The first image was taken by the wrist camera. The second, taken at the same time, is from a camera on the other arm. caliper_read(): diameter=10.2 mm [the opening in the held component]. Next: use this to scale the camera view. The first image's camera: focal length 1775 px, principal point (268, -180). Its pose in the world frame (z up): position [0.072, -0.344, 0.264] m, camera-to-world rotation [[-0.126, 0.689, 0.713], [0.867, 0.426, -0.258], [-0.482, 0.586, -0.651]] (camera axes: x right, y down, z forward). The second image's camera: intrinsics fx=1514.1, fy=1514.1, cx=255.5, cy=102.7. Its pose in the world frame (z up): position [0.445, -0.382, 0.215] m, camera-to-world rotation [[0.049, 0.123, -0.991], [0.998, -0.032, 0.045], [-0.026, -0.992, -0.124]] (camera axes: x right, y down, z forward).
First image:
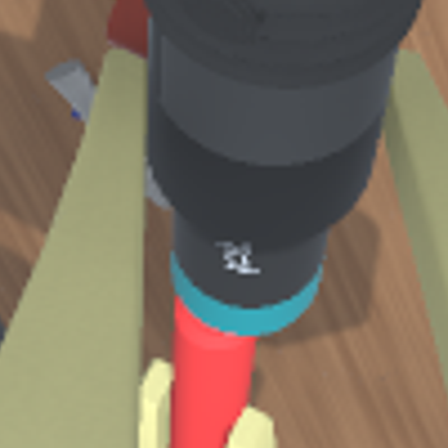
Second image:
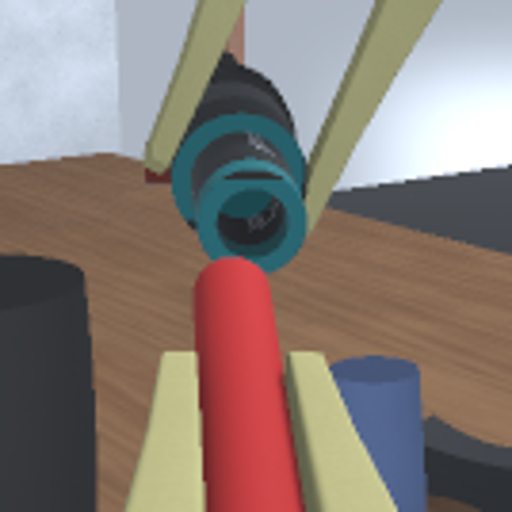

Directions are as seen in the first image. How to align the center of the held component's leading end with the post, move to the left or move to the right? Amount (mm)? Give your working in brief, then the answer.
Leading end at (245, 266), post at (217, 304)
Gap along the axis ≈ 19.3 mm
Pushed straight on, it lands at (237, 334)
Its miss has a component of 22.9 px to the right
Scale that way ≈ 8.83 px/mm
Offset = 22.9 / 8.83 = 2.6 mm
Answer: Left, 2.6 mm
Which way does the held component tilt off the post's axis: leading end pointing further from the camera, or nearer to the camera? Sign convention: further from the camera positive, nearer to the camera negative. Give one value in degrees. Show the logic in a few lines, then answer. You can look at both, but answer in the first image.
Leading end at (245, 266)
30 mm back along its center line: (264, 112)
If it were straight, that would be at (261, 133)
The difference has a component of 22.1 px further from the camera
At about 9.9 px/mm, that's 22.1 / 9.9 = 2.2 mm
Its rear end leans asin(2.2 / 30) = 4° that way, so its leading end points nearer to the camera
Answer: -4
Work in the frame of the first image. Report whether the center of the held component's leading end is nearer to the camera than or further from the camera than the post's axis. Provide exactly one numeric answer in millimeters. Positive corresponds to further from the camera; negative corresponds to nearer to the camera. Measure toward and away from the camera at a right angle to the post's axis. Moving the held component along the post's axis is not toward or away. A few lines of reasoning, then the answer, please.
The first image: leading end at (245, 266), post at (217, 304)
The second image: leading end at (252, 223), post at (231, 289)
Let g be the gap along the axis, d the offset away from the first image's camera, and s the offset to the right in the first image
s ≈ 2.6 mm
In the first image it looks 4.0 mm out along the axis: 0.37 g + 0.93 d - 0.02 s = 4.0
In the second image it looks 8.8 mm out along the axis: 0.38 g - 0.81 d - 0.44 s = 8.8
Solving: g = 19.2 mm, d = -3.3 mm
Answer: -3.3
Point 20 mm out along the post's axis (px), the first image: (224, 231)
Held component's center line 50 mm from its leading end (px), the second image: (230, 145)
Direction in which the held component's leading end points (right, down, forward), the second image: [0.08, 0.19, -0.98]
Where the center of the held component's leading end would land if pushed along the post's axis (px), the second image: (260, 274)
